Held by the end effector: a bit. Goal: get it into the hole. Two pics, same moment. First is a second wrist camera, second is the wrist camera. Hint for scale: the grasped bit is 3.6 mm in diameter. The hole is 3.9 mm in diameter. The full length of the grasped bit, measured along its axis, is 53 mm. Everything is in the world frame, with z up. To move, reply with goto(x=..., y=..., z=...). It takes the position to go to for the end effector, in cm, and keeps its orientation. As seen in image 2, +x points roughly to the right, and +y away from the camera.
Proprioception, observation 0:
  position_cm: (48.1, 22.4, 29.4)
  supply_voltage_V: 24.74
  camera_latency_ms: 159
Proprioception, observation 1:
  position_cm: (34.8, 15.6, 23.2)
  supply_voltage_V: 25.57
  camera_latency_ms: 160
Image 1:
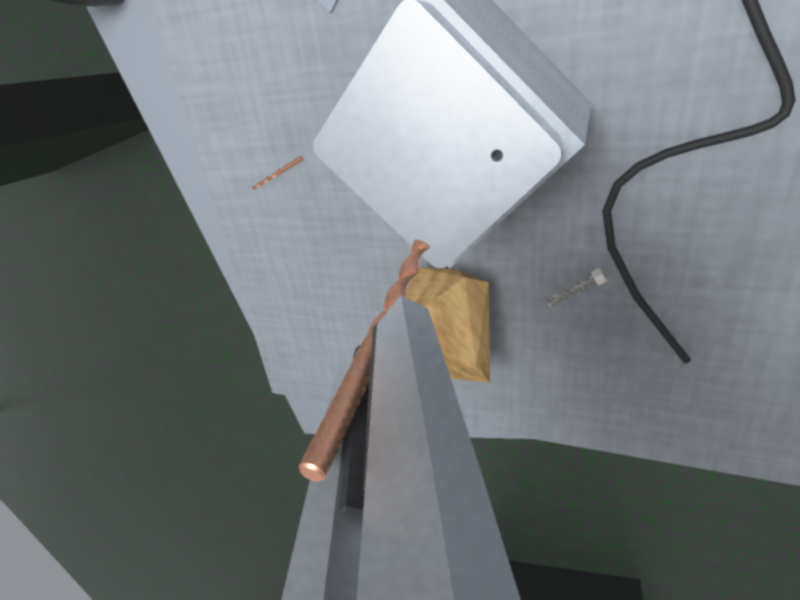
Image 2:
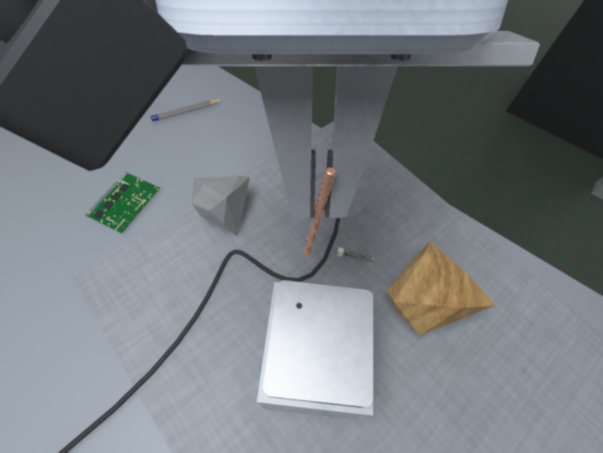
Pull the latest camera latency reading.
160 ms

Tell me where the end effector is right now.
(34.8, 15.6, 23.2)

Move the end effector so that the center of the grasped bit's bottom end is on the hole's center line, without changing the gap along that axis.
goto(x=34.9, y=15.7, z=23.2)

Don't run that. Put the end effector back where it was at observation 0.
goto(x=48.1, y=22.4, z=29.4)

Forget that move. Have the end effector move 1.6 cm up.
goto(x=34.8, y=15.6, z=24.8)
